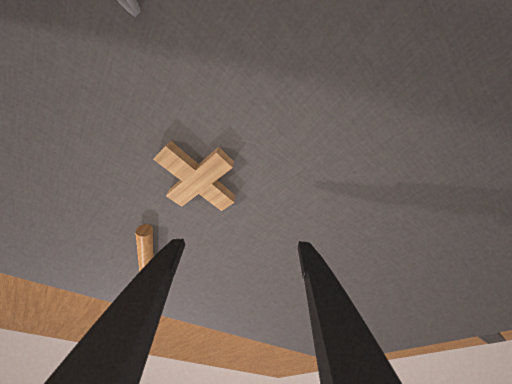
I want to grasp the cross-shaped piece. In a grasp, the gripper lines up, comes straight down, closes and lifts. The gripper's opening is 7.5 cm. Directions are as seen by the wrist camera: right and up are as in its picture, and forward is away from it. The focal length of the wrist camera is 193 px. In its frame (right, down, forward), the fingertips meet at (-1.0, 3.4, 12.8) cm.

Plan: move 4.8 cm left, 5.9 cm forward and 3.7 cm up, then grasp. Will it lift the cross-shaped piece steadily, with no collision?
No.

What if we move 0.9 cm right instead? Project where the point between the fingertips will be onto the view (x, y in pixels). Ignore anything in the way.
(255, 242)

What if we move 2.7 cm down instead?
(241, 283)
